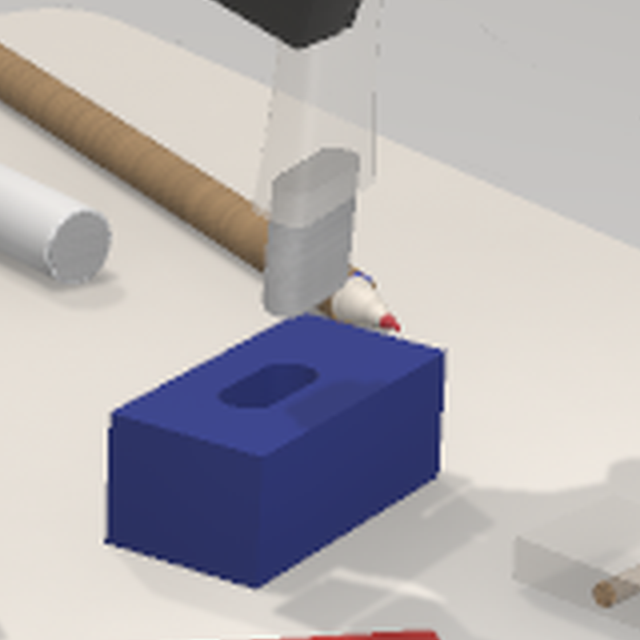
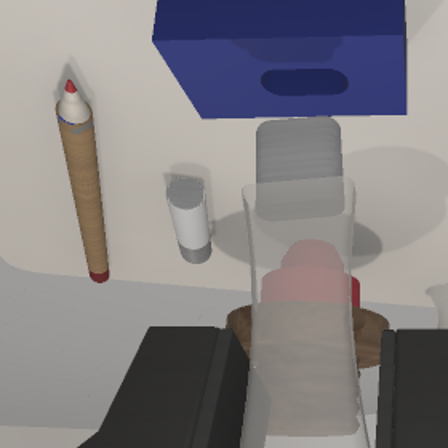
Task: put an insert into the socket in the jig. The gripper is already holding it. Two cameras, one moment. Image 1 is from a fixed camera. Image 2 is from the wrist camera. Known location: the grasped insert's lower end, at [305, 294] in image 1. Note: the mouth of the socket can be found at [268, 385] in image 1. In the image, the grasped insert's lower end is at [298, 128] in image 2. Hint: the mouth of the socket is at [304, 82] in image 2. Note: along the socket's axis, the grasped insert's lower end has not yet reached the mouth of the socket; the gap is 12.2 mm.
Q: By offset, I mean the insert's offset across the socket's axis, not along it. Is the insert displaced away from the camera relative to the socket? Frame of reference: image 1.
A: No
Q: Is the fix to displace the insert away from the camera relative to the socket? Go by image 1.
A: Yes
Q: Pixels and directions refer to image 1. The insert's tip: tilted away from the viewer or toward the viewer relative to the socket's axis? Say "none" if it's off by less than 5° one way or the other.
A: away
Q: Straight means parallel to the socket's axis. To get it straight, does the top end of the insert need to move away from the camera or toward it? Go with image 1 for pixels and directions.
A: Away
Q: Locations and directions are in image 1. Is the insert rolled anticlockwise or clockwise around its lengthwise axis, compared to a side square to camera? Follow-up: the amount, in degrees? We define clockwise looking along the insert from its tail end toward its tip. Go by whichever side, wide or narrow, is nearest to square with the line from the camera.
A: clockwise, 31°
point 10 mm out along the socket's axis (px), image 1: [272, 303]
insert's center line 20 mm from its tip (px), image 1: [320, 133]
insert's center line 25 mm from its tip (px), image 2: [301, 266]
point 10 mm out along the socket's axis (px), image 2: [302, 132]
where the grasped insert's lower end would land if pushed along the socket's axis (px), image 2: [302, 64]
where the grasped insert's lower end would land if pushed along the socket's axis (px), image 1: [299, 396]
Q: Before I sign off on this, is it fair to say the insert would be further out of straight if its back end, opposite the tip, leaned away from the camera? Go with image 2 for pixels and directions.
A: No
